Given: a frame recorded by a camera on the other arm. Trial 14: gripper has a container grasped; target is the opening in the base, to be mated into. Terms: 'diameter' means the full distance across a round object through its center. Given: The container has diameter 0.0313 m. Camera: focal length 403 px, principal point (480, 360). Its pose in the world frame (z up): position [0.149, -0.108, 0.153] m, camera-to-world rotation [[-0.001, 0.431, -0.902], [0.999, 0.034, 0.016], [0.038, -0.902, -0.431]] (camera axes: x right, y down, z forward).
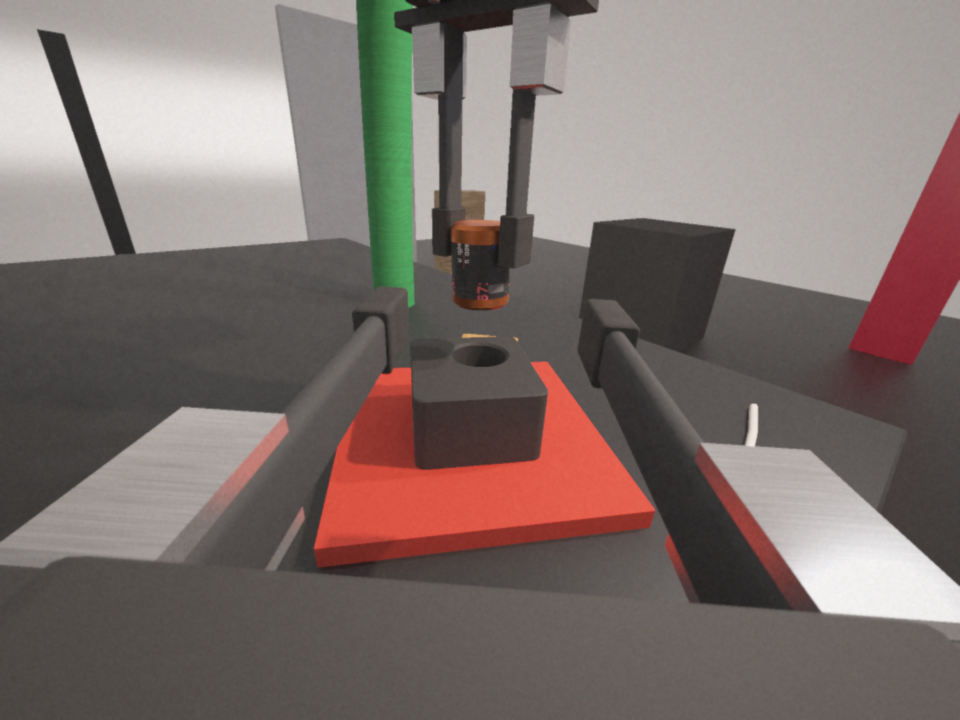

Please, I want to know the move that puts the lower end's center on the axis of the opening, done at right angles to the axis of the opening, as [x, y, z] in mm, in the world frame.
[-1.0, 0.5, 0.0]
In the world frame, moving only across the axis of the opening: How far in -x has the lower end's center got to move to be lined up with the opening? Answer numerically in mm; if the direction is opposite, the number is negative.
1.0
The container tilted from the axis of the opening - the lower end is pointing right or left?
Right
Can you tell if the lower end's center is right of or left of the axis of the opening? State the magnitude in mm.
Left, 0.4 mm
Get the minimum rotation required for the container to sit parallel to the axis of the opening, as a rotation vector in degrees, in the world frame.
[-2, 0, 0]
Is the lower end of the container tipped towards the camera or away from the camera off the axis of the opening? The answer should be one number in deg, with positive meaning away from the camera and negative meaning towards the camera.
0
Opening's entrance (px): (479, 353)
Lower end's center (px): (480, 303)
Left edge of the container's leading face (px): (456, 302)
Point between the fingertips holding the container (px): (480, 258)
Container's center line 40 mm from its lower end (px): (480, 228)
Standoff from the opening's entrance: 31.8 mm
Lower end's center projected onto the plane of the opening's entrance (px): (478, 354)
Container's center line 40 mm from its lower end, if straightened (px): (483, 228)
